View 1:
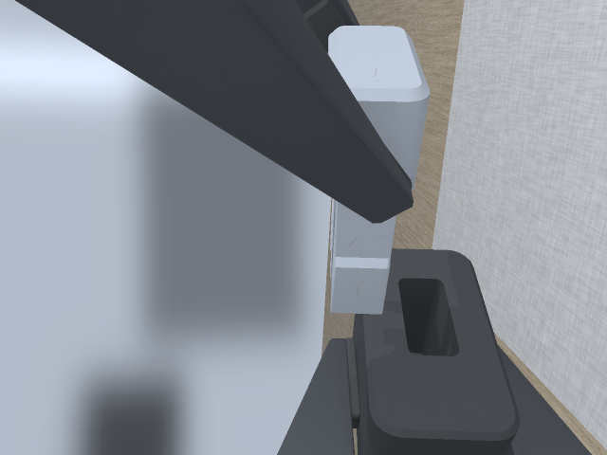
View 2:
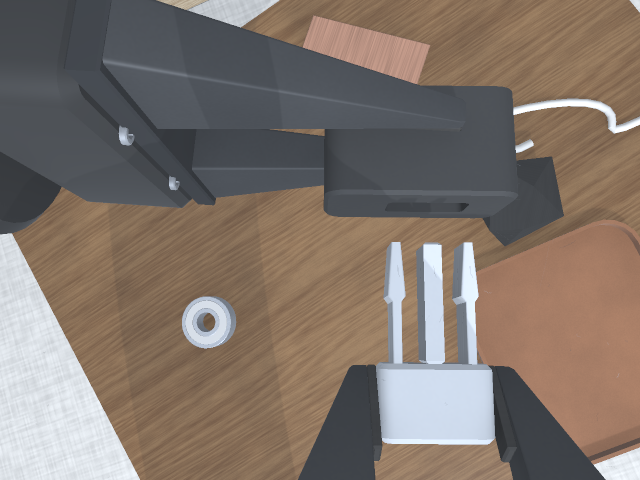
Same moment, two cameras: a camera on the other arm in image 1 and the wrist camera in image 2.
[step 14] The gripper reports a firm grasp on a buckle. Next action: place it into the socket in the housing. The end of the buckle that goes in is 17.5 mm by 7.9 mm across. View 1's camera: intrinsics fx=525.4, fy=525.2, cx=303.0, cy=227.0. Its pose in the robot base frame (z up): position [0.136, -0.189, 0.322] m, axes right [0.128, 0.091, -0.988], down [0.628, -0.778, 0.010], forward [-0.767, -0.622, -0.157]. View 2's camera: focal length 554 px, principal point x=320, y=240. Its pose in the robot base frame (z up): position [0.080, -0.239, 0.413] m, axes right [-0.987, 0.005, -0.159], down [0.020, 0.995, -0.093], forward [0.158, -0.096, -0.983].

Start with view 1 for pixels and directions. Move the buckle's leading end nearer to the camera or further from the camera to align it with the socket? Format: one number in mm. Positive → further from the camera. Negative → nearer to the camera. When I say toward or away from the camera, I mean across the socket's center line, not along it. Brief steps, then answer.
View 1: tip at x=354, y=277, socket at x=427, y=314
View 2: tip at x=428, y=245, socket at x=426, y=207
Let g be the gap along the axis, d the offset away from view 1's camera, and s the offset to the right in view 1
s ≈ -13.1 mm
In view 1 it looks 3.0 mm out along the axis: 0.68 g + 0.73 d + 0.07 s = 3.0
In view 2 it looks 7.7 mm out along the axis: 0.97 g + 0.09 d + 0.22 s = 7.7
Solving: g = 11.4 mm, d = -5.3 mm
Final answer: +5.3
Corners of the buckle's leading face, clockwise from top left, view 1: x=330, y=244, x=375, y=245, x=382, y=314, x=330, y=312
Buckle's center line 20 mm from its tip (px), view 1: x=363, y=175
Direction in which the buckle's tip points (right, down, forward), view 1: [0.00, 0.77, 0.63]
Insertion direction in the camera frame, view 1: [0.00, 0.77, 0.63]
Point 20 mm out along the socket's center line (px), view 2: x=428, y=294
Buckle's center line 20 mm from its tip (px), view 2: x=430, y=346
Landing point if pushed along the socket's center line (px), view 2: x=426, y=191
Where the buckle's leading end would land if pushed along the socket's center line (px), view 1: x=350, y=322
